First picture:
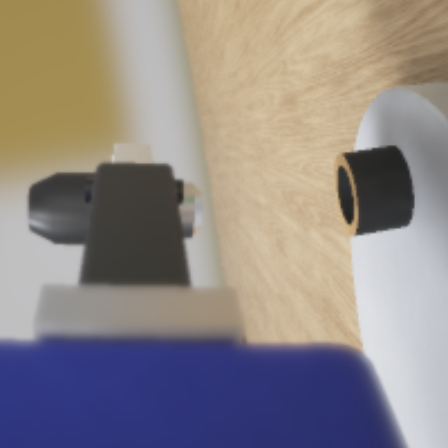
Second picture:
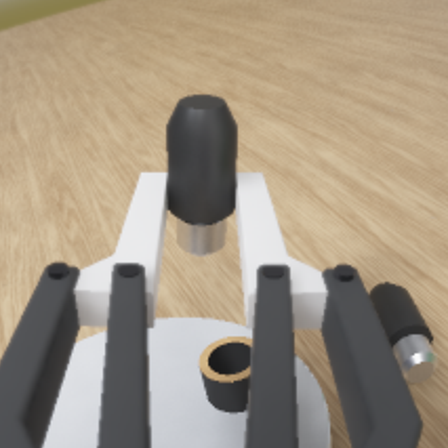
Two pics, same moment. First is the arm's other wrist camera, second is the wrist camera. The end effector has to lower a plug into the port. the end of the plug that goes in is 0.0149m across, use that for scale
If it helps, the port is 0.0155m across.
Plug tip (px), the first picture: [200, 210]
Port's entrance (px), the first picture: [345, 195]
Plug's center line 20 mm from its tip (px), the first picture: [125, 209]
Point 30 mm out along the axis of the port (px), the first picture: [232, 213]
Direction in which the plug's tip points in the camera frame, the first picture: [1.00, 0.02, -0.06]
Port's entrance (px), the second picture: [231, 358]
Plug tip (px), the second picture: [201, 246]
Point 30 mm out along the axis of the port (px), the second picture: [215, 285]
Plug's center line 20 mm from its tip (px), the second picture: [201, 187]
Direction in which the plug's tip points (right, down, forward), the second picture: [0.03, 0.90, 0.44]
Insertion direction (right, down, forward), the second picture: [0.22, 0.88, 0.42]
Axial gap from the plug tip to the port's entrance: 37.8 mm
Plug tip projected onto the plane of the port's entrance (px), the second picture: [222, 339]
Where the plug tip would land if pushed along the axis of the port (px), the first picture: [335, 188]

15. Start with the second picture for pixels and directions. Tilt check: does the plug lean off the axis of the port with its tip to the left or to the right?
Left

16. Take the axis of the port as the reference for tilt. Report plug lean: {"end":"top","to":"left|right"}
{"end":"top","to":"right"}

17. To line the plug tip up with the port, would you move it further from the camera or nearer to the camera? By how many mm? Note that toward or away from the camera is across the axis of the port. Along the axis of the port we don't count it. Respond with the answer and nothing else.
9.9 mm nearer

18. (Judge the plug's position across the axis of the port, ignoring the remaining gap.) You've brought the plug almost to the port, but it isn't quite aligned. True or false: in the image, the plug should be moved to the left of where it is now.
False

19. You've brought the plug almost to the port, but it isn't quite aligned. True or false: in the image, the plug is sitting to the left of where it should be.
True

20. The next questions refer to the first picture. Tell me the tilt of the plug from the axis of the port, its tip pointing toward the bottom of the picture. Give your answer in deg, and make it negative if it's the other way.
10

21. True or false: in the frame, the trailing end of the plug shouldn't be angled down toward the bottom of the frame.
False
